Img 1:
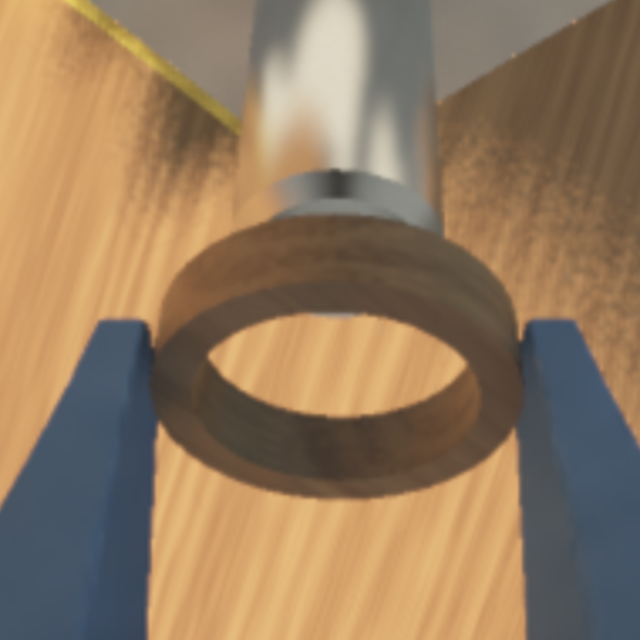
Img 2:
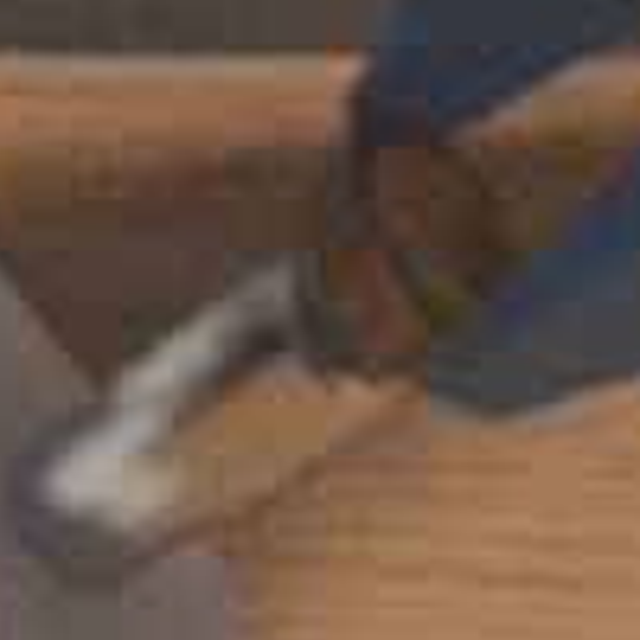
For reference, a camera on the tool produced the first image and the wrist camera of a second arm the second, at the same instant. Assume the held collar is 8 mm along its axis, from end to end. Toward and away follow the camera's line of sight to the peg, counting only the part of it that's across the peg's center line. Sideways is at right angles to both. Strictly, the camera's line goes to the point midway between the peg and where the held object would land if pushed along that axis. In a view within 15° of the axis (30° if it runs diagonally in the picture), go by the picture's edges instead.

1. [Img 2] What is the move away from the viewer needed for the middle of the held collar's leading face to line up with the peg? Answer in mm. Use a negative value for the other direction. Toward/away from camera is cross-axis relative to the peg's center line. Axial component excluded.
-0.3

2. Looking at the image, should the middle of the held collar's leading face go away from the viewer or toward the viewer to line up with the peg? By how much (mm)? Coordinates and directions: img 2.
toward, 0.3 mm
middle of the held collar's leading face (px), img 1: [338, 337]
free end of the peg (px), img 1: [337, 261]
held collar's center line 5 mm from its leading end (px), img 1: [336, 378]
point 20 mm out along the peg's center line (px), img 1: [333, 426]
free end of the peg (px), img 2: [343, 321]
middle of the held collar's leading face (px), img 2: [403, 278]
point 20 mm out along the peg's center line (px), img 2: [469, 231]
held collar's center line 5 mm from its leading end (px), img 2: [434, 255]
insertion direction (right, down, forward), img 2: [-0.68, 0.48, 0.54]
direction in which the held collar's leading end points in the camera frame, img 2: [-0.68, 0.48, 0.55]
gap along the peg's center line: 9.5 mm
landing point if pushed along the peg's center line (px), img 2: [344, 320]
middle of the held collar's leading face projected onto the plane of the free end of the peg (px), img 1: [339, 263]
